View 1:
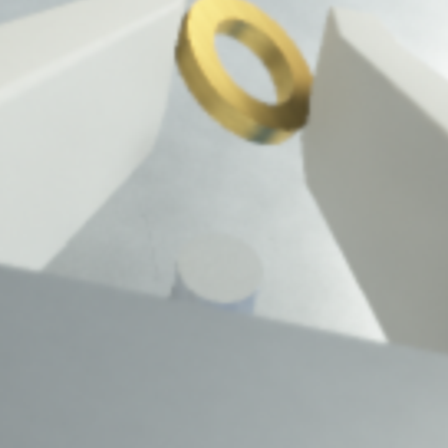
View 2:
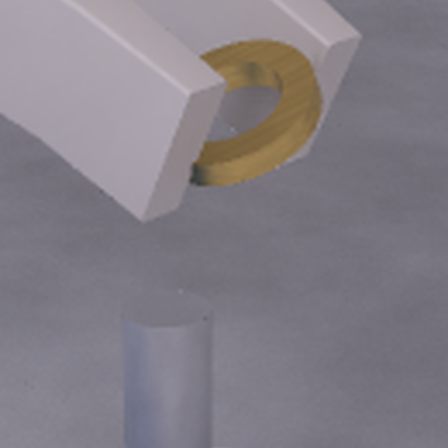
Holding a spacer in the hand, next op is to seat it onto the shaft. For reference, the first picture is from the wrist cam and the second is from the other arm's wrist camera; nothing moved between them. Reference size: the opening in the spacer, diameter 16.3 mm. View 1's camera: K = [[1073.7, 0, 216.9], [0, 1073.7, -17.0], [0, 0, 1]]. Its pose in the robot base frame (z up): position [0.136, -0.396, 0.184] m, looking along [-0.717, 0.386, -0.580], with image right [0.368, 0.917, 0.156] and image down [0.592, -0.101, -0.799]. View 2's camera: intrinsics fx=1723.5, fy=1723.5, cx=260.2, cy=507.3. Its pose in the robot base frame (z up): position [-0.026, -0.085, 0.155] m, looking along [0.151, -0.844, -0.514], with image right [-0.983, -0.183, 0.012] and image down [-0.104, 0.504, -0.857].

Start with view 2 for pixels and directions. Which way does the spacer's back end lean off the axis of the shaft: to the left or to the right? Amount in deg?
Left, 19°
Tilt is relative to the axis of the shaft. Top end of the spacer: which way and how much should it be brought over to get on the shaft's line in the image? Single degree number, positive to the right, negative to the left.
19°
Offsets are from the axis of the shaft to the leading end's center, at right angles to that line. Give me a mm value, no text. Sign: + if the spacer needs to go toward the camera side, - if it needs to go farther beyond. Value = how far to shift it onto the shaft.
-4.8
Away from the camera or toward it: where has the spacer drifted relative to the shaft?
Toward it
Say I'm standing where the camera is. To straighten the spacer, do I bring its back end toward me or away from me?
Away
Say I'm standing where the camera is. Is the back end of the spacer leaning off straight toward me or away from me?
Toward
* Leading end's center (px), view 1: (236, 75)
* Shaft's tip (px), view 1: (220, 266)
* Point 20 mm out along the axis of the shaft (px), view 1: (240, 184)
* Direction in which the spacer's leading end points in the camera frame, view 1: [-0.61, 0.60, 0.53]
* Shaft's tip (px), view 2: (166, 308)
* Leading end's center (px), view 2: (239, 123)
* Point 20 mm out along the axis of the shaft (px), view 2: (164, 189)
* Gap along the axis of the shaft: 32.0 mm
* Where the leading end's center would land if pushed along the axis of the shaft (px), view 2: (238, 320)
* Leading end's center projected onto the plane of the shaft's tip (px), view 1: (206, 210)
